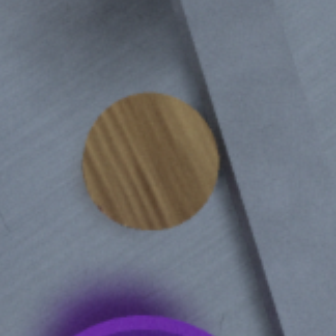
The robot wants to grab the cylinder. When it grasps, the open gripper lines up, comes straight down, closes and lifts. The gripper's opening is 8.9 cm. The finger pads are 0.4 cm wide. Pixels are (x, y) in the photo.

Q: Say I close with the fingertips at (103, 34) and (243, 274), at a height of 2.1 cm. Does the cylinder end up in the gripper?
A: Yes.
